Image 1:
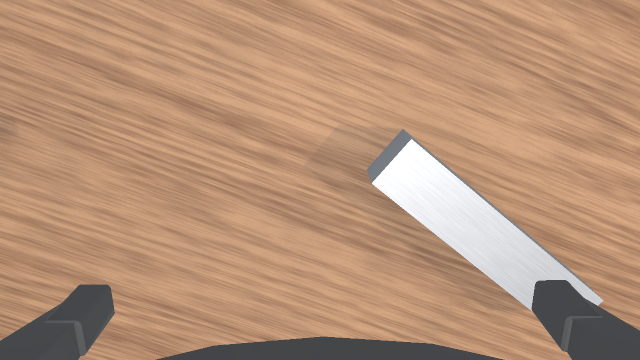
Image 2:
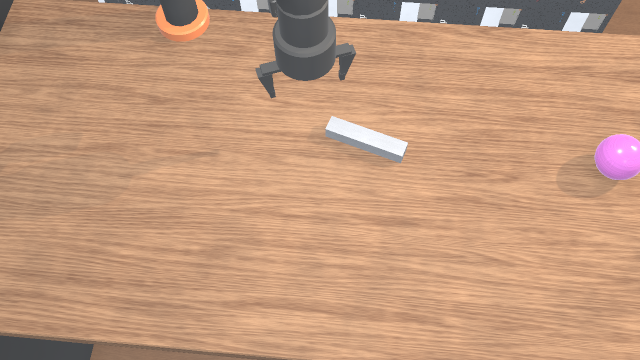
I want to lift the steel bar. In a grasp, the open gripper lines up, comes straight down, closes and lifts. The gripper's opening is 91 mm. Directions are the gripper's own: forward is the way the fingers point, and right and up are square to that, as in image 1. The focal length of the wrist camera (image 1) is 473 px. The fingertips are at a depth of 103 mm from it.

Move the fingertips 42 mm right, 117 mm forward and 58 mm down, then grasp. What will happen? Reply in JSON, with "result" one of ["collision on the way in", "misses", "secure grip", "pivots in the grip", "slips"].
{"result": "collision on the way in"}
